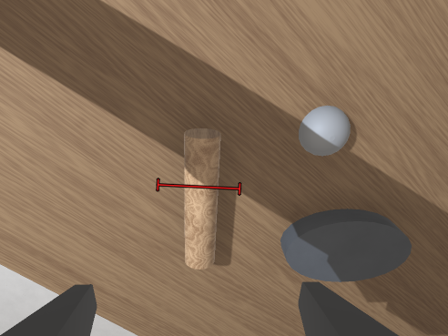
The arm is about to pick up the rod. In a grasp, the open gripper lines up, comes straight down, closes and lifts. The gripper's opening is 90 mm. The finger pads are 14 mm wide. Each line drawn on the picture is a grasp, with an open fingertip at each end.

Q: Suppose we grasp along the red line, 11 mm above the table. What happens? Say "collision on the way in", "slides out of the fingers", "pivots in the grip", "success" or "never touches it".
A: success
